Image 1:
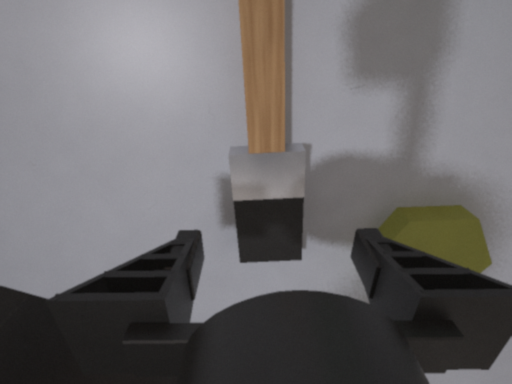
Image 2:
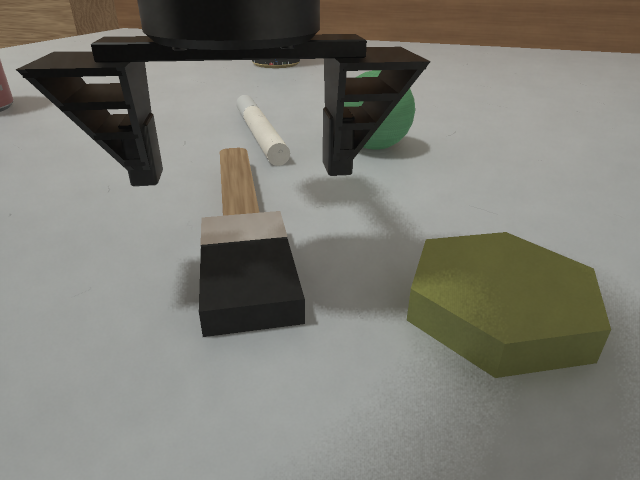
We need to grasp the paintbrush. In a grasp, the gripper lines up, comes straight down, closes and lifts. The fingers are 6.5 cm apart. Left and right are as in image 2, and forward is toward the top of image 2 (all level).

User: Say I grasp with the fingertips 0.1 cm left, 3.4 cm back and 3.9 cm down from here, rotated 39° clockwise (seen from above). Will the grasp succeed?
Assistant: No.
